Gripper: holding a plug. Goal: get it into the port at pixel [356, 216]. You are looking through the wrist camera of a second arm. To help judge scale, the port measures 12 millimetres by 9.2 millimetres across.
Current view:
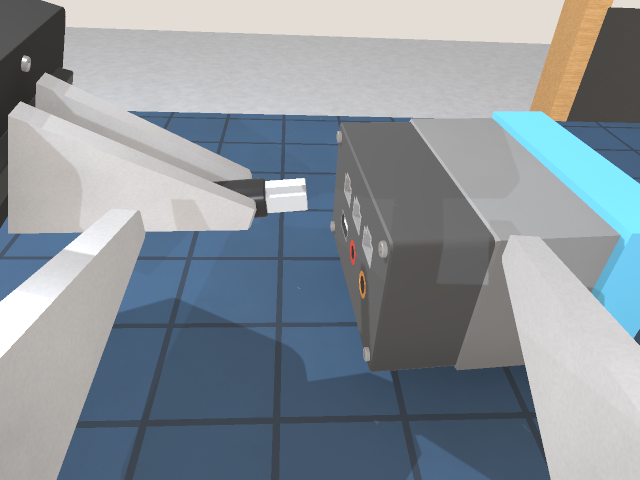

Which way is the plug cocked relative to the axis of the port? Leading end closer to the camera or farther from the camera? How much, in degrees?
5.1° closer
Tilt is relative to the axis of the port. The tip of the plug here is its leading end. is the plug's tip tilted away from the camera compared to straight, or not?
no
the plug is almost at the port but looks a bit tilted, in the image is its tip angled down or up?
its tip is angled up.
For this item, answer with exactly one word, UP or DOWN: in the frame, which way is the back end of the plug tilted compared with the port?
DOWN
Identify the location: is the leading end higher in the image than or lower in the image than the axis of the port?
Higher
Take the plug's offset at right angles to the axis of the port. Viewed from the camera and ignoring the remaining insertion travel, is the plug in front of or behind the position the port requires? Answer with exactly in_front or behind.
in_front
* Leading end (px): x=306, y=194
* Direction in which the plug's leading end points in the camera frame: [1.00, -0.08, 0.04]
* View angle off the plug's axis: 89.0°
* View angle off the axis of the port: 77.9°
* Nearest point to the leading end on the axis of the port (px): x=305, y=217
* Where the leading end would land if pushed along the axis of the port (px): x=360, y=192
